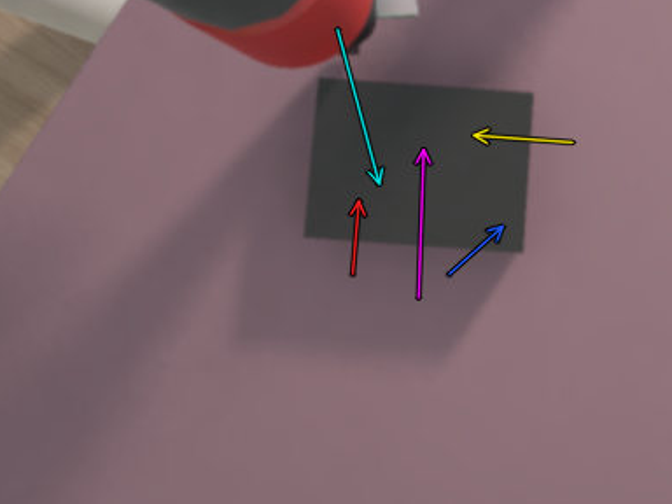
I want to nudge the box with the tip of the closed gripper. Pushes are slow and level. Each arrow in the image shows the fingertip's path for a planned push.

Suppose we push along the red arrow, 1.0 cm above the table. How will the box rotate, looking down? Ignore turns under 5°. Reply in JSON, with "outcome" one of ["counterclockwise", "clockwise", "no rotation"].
{"outcome": "clockwise"}
